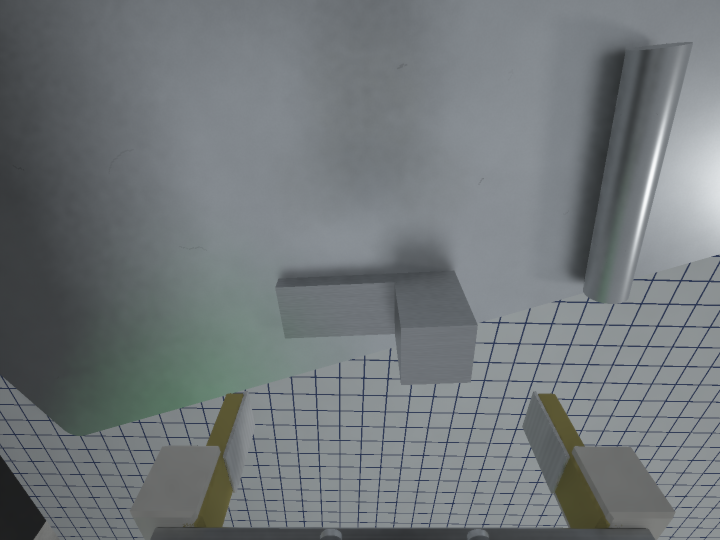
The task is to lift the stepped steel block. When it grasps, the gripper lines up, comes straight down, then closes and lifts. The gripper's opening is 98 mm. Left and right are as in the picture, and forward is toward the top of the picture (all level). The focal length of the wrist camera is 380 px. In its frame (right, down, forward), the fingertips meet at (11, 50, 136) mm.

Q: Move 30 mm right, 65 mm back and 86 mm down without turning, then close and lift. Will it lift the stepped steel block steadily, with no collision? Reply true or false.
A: false

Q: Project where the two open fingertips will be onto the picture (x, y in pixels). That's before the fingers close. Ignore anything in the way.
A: (347, 370) and (501, 370)

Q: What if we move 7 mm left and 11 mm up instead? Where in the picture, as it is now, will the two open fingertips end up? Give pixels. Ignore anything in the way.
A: (222, 435) and (518, 436)

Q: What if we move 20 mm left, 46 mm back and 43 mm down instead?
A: (247, 403) and (438, 403)

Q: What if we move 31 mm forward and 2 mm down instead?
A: (240, 337) and (545, 337)
